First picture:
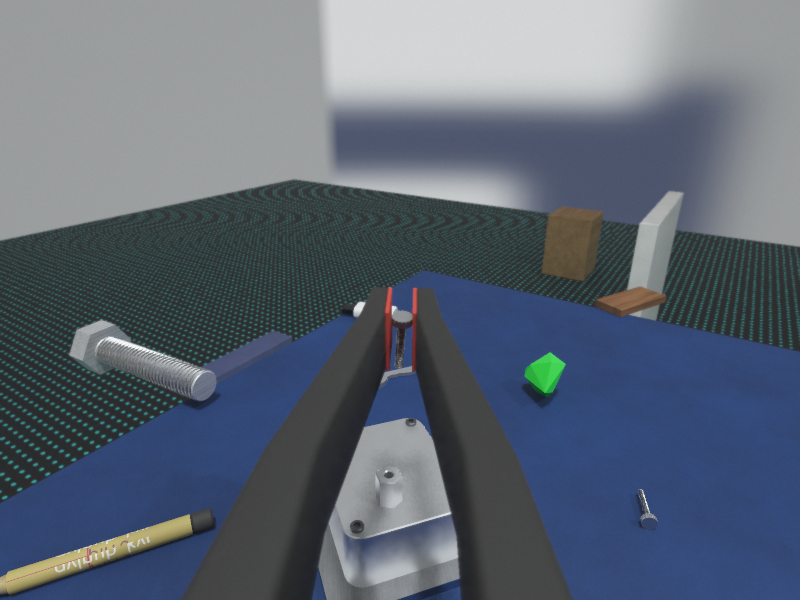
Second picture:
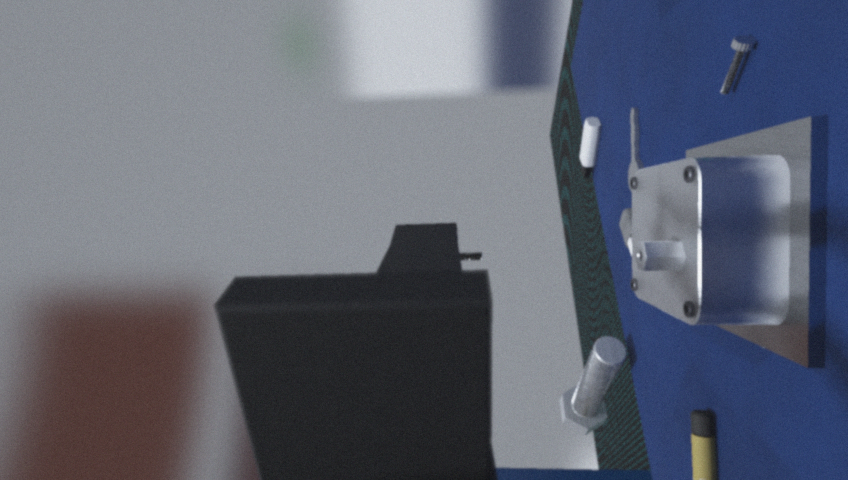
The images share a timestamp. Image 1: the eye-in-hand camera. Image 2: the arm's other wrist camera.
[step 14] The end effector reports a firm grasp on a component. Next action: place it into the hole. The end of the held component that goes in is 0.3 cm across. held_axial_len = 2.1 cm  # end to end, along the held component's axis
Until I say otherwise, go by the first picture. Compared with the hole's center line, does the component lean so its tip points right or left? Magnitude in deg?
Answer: Left, 3°
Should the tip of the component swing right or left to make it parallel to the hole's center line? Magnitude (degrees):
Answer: Right, 3°
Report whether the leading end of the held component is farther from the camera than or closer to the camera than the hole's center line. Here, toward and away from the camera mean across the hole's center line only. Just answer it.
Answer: Closer
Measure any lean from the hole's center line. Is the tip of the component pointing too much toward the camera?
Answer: No
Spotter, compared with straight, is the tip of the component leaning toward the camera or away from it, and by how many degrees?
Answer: Away from the camera, 8°
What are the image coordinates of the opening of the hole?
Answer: (388, 474)
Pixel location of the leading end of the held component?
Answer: (398, 366)
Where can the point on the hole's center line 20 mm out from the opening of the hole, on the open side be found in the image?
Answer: (388, 433)
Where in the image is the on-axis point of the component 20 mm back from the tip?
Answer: (402, 318)
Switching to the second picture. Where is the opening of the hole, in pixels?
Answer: (639, 255)
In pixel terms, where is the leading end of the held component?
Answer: (482, 256)
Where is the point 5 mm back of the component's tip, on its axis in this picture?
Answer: (467, 256)
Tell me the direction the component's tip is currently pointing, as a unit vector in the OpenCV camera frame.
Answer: [1.00, -0.02, 0.07]
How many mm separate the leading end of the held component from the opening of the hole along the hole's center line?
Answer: 53.8 mm
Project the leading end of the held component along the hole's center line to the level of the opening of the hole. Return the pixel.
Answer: (647, 253)
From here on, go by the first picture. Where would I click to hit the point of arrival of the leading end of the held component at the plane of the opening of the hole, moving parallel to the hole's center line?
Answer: (398, 486)
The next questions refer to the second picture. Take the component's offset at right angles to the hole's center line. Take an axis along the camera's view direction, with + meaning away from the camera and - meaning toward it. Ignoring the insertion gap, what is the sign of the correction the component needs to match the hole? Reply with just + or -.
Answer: +
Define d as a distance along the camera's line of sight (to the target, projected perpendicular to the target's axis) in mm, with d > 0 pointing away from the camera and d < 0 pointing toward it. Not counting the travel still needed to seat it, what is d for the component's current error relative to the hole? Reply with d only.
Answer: -7.7
